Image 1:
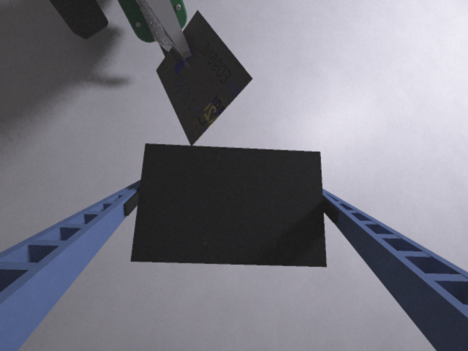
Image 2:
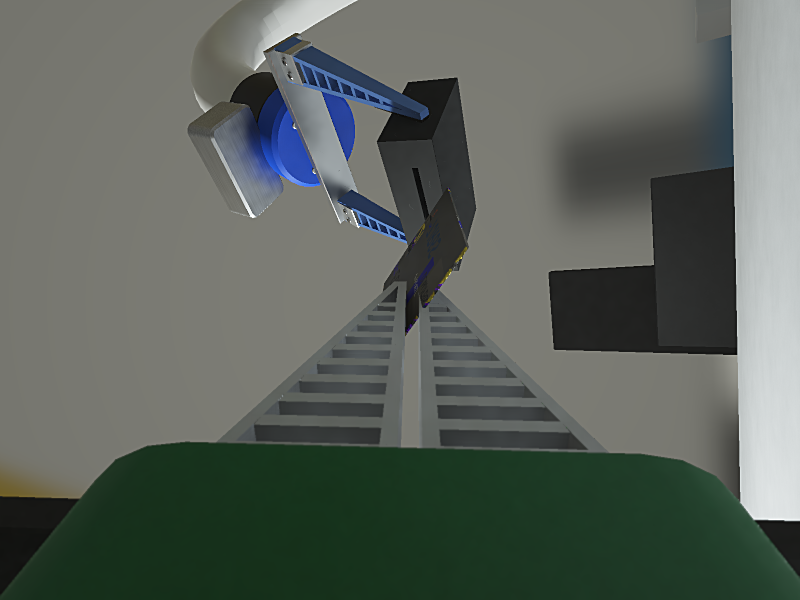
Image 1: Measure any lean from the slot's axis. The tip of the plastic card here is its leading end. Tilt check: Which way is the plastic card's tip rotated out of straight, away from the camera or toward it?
The tip is rotated 21° toward the camera.
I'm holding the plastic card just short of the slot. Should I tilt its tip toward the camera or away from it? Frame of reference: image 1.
Away from the camera.
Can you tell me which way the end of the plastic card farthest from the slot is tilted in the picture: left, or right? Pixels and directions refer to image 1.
Left
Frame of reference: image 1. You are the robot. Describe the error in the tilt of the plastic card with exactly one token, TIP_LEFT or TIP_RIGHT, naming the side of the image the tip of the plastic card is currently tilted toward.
TIP_RIGHT
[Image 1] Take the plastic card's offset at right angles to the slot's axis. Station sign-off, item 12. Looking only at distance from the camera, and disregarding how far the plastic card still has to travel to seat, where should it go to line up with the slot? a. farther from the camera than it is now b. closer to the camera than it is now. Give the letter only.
b
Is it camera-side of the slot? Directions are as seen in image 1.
No.
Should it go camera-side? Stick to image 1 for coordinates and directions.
Yes.
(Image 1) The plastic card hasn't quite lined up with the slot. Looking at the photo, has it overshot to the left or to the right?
It has overshot to the left.
